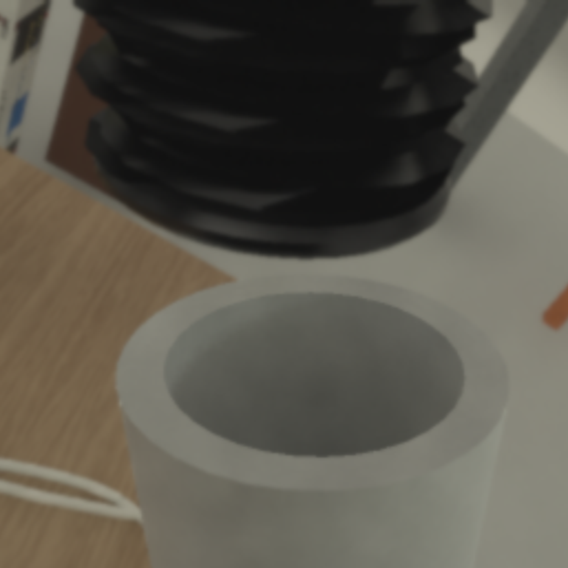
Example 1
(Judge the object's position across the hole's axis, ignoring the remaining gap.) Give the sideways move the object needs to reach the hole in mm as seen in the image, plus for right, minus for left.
+2.4 mm
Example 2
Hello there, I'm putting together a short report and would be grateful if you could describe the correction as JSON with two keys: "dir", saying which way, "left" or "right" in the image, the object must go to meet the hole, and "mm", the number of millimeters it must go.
{"dir": "right", "mm": 2.4}
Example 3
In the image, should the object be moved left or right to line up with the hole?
Right
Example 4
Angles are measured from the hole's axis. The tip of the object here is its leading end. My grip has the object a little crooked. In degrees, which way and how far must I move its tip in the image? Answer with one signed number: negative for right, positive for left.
-4.2°
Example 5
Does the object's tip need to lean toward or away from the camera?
It needs to lean toward the camera.
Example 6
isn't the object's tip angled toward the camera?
no
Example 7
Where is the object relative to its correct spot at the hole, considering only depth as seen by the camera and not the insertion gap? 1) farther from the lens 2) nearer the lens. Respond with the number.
2
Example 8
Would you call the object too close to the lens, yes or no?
Yes
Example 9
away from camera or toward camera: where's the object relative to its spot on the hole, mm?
toward camera, 2.6 mm
